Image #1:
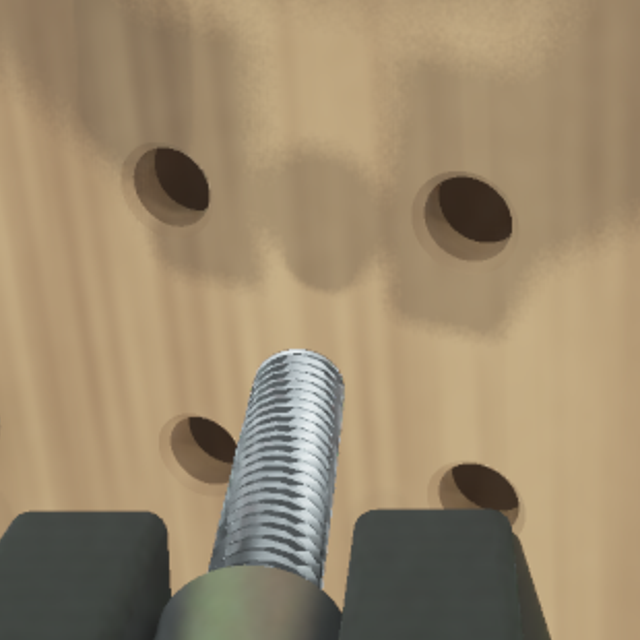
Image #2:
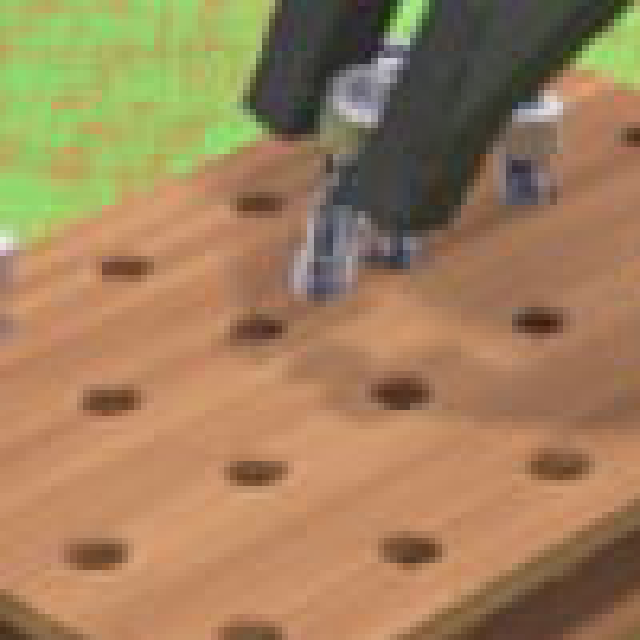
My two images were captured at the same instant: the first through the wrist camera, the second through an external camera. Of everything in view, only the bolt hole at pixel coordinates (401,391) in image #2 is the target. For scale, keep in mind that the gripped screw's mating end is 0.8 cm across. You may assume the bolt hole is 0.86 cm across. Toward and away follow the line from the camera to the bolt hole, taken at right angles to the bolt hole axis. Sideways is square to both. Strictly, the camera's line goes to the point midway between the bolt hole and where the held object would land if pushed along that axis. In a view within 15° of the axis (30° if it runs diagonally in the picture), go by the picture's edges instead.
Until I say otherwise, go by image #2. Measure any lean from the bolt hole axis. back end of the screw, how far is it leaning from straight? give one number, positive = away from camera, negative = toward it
-15°
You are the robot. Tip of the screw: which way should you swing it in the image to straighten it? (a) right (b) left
a
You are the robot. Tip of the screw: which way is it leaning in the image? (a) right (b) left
b
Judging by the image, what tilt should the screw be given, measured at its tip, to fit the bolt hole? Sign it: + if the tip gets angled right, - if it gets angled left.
13°
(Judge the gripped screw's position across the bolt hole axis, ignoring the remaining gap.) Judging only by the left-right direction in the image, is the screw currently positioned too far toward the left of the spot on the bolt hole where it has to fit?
Yes
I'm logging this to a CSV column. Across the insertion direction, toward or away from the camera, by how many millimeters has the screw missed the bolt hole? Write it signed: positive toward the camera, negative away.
-0.6
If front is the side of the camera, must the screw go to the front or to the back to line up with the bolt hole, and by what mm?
To the front, 0.6 mm.
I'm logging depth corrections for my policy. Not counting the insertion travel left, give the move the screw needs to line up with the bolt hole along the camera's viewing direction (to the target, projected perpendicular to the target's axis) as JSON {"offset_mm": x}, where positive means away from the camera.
{"offset_mm": -0.6}
